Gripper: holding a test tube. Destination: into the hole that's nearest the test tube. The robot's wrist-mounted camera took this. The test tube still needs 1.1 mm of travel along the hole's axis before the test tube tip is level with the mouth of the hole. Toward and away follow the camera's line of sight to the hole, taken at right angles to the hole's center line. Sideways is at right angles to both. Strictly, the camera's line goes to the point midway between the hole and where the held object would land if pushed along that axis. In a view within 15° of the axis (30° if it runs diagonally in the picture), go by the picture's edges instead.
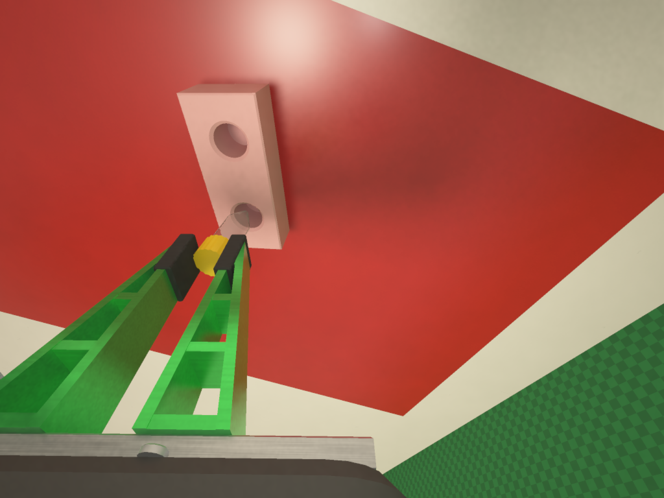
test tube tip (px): (245, 212)
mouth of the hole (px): (247, 217)
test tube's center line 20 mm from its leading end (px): (230, 235)
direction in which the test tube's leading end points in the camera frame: [0.12, -0.60, 0.79]
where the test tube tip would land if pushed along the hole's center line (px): (246, 211)
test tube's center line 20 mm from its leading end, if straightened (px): (230, 236)
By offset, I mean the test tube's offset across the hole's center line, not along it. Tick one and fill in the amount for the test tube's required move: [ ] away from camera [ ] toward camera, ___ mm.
Away from camera, 2.9 mm
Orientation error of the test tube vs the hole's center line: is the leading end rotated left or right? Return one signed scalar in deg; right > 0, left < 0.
1
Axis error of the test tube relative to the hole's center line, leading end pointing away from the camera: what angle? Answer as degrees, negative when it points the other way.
1
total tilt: 1°
